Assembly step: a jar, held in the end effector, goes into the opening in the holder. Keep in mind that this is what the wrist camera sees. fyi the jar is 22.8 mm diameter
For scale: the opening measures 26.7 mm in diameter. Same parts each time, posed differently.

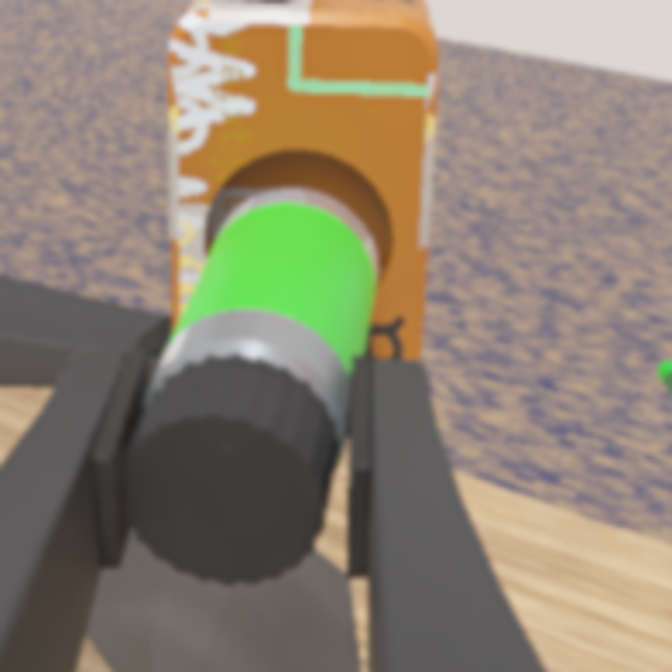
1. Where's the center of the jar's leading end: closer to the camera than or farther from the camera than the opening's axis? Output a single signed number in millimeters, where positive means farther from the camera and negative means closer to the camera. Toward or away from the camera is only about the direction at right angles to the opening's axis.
2.1

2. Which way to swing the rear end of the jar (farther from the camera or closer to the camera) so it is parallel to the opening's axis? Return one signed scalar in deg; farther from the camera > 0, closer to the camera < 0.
-5

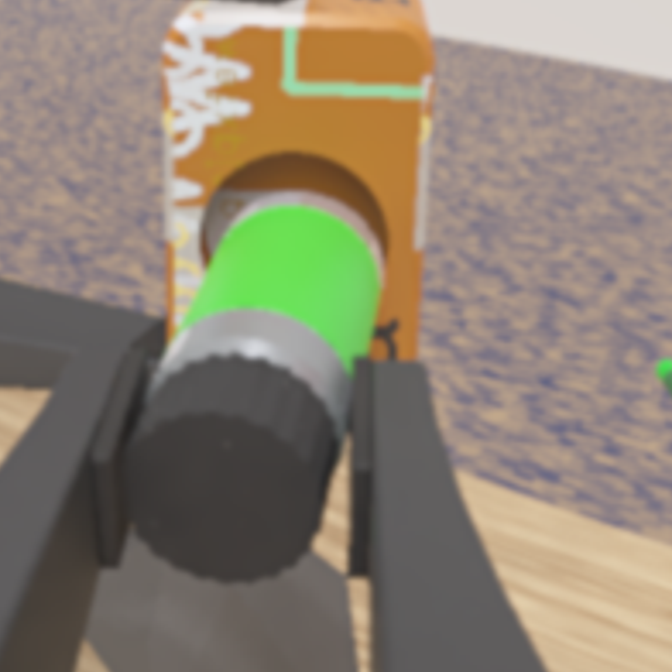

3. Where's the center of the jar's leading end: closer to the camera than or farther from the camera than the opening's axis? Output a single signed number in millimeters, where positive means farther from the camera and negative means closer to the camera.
2.3

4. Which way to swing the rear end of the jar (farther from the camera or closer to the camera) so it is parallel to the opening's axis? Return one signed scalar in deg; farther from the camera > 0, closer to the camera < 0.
-4

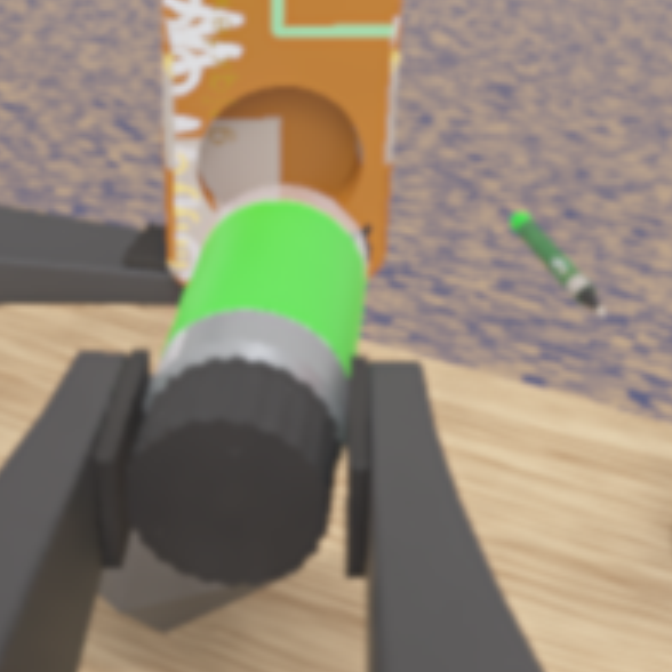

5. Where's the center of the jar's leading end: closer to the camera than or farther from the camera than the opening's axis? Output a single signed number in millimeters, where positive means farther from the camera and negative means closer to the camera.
0.1

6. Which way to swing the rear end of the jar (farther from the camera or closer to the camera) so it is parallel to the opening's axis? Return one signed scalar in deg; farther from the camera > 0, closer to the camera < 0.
4

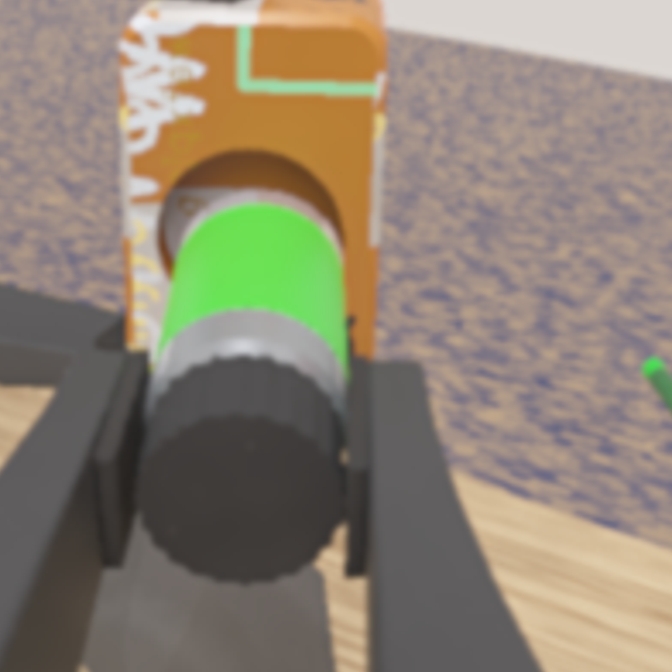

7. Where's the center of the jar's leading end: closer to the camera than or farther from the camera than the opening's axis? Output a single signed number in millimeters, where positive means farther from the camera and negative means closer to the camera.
1.8

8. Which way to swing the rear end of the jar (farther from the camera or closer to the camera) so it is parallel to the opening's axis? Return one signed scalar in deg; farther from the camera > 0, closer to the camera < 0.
-3
